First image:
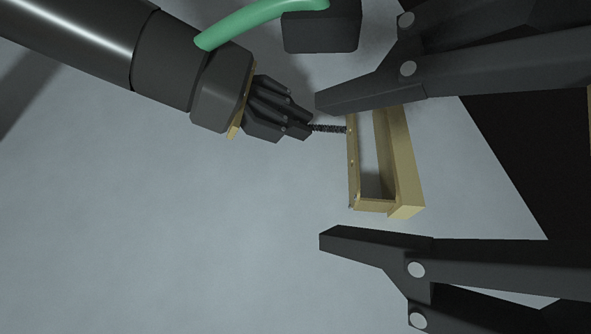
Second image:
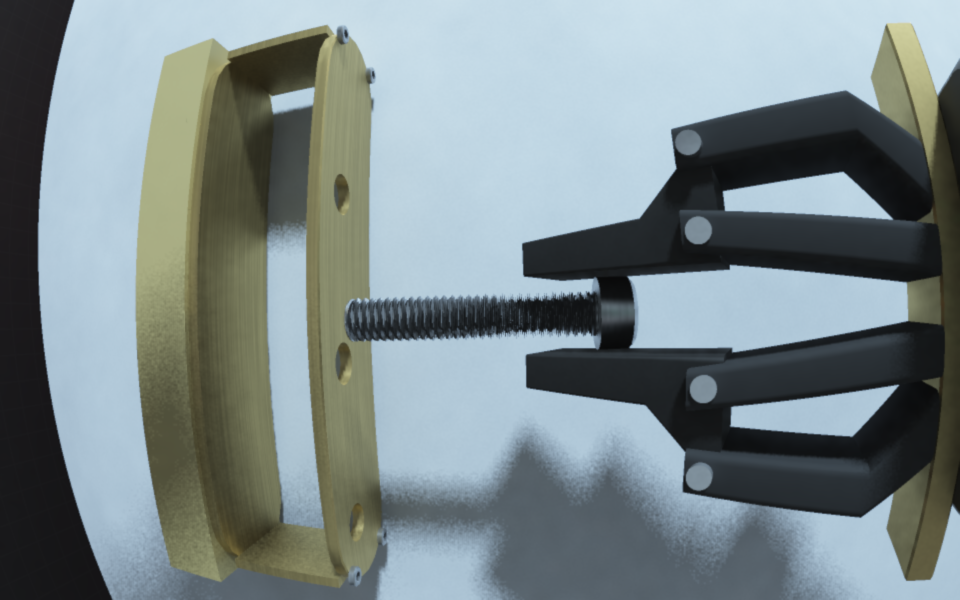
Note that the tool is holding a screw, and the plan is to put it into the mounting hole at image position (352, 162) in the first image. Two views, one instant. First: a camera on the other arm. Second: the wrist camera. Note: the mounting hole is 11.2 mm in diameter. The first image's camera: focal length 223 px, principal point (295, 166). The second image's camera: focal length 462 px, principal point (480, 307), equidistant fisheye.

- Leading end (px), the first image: (346, 130)
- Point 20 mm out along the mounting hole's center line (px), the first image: (334, 160)
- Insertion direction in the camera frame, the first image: [1.00, 0.07, -0.03]
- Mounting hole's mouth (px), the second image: (342, 194)
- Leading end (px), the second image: (351, 320)
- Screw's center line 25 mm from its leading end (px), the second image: (459, 317)
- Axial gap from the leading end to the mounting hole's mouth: 8.2 mm
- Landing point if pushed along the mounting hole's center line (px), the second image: (319, 321)
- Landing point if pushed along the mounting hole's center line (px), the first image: (353, 130)
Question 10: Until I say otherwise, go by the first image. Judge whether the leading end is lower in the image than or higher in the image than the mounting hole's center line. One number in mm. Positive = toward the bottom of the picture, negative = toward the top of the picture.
-35.6
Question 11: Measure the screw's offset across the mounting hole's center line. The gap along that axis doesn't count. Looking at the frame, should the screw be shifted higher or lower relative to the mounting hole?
Lower
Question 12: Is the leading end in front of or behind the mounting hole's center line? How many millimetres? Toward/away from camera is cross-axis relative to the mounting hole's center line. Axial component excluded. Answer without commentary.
8.6 mm behind
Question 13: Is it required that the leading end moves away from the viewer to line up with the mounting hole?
No
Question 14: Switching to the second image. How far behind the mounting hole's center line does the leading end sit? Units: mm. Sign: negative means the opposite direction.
-19.4
